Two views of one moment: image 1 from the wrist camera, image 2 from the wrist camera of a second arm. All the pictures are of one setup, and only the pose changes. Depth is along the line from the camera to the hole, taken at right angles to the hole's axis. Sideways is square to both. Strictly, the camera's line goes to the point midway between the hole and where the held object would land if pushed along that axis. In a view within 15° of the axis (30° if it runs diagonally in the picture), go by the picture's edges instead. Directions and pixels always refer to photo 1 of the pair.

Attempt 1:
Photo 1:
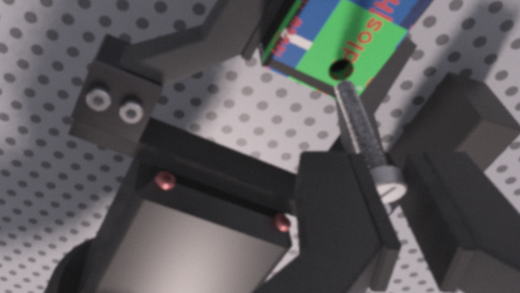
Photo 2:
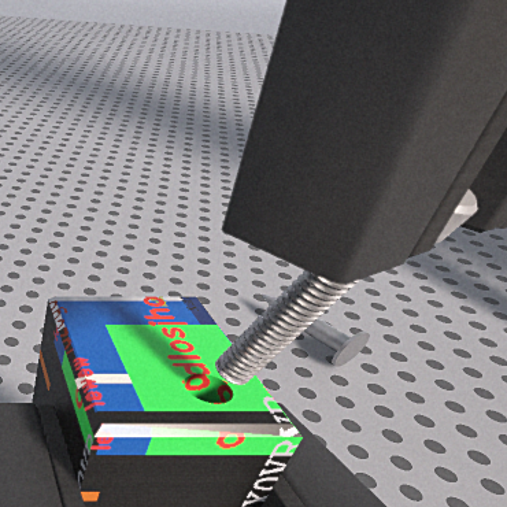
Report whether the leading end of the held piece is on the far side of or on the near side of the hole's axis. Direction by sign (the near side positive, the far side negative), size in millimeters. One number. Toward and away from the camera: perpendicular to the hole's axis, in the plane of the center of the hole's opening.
-1.4
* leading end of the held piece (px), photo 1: (344, 86)
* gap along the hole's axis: 3.8 mm

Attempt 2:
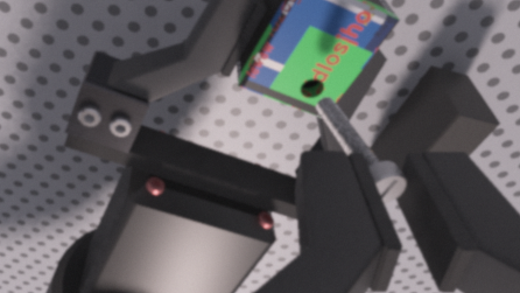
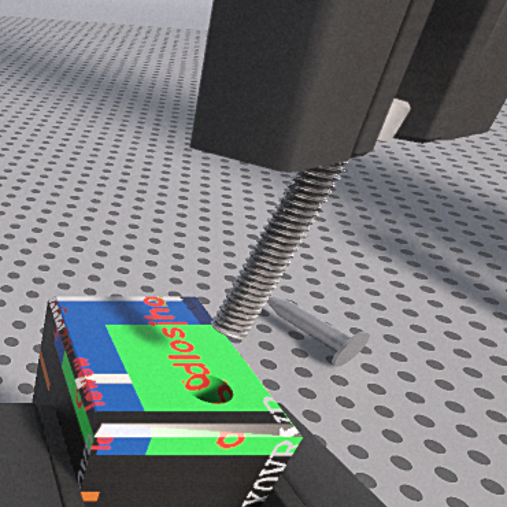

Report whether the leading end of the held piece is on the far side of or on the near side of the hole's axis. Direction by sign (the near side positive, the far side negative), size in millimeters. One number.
0.7
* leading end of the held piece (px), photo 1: (324, 103)
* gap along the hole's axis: 7.3 mm

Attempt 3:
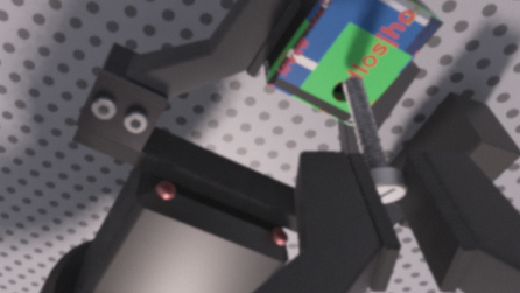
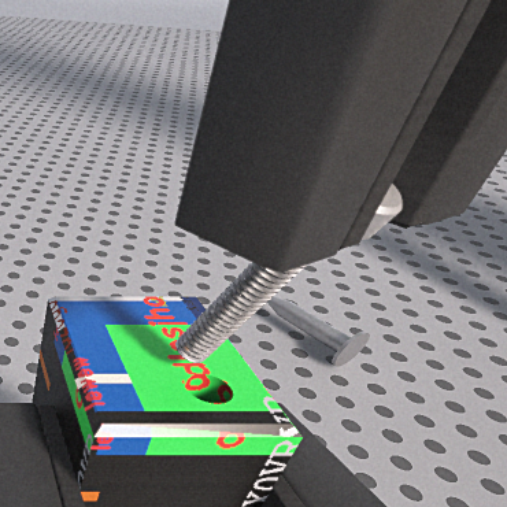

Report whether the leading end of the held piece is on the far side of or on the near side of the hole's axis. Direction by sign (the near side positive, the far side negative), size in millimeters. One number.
3.4
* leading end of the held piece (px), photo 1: (352, 81)
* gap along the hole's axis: 2.8 mm

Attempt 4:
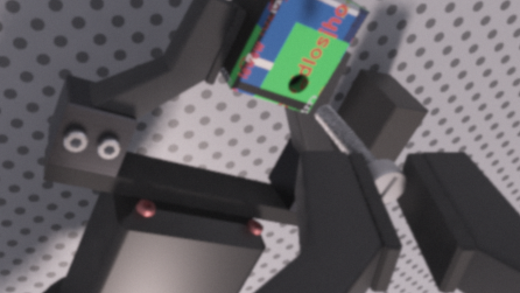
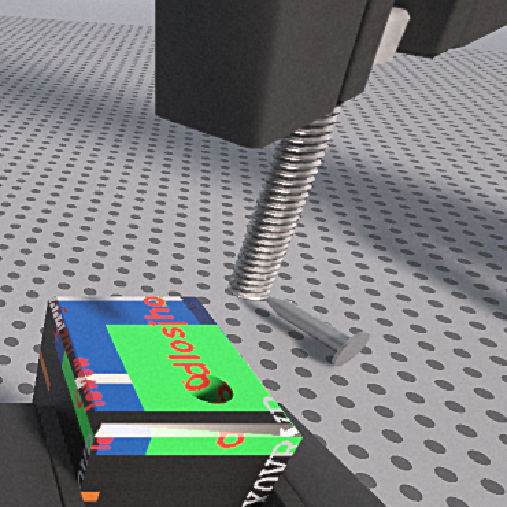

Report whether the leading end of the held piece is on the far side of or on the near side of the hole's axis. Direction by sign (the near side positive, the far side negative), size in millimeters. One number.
0.1
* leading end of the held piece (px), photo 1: (323, 112)
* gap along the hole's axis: 13.2 mm
